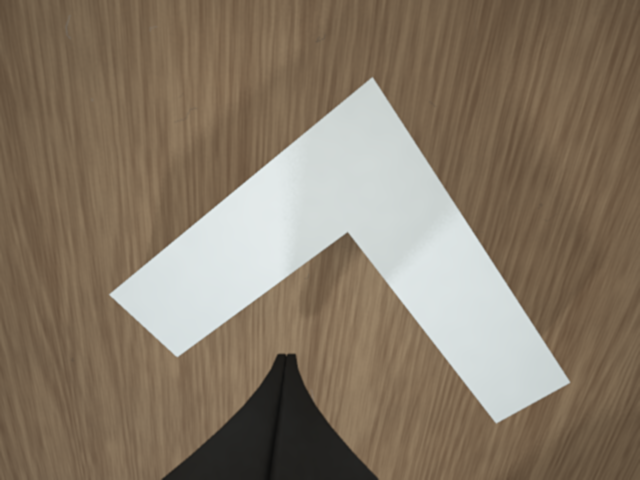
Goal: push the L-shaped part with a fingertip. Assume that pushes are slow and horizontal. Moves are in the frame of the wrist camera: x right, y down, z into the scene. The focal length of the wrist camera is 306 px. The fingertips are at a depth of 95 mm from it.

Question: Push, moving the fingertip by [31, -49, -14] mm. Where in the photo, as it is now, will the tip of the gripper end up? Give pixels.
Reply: [401, 196]

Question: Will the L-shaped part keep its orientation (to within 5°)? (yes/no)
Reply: yes

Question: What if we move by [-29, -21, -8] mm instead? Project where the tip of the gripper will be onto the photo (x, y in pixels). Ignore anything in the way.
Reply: [180, 298]

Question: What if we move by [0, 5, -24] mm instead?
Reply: [275, 424]

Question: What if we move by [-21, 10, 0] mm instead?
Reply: [220, 394]
